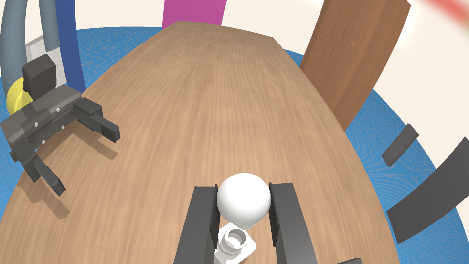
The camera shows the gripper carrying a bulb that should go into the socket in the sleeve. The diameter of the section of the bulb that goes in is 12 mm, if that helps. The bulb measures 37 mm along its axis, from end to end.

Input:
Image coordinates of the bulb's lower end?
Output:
(244,220)
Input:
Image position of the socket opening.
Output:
(236,237)
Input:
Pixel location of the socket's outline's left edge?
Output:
(227,236)
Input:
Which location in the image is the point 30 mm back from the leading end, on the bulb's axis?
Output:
(243,195)
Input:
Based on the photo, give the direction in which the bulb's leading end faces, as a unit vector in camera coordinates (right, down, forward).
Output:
[0.06, 0.74, 0.67]
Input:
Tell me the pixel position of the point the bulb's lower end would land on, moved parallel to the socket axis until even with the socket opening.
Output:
(233,234)
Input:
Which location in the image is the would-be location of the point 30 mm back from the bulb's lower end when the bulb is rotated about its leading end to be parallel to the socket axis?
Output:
(263,196)
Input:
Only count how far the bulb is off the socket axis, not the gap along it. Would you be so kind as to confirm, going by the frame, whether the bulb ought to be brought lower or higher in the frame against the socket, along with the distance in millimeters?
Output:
Lower, 2 mm
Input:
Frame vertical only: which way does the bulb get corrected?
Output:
Toward the bottom
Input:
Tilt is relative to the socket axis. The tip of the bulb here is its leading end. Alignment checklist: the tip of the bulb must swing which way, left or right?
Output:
left
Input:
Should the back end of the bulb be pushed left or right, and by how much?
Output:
Right, 16°
